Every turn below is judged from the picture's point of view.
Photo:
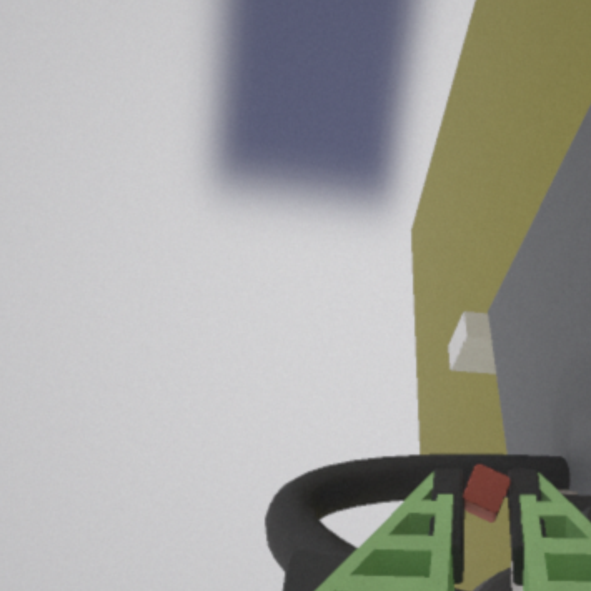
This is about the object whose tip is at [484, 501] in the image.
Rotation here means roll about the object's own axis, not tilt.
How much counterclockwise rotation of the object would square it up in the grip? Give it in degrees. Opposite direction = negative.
23
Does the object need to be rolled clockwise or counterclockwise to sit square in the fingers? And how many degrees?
Counterclockwise, 23°
